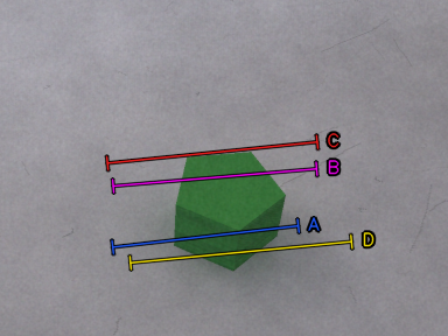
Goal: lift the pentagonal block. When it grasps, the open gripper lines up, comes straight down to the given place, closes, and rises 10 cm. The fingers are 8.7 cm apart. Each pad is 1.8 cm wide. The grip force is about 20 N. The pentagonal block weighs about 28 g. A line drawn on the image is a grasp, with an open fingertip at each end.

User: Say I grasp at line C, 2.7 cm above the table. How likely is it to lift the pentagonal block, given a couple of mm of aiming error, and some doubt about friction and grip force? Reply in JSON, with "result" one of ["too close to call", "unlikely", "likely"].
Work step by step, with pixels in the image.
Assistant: Open fingertips: [107, 163] and [317, 142]
Way in: clear.
Between the pads: nothing. They close 0.2 cm short of it.
Answer: {"result": "unlikely"}
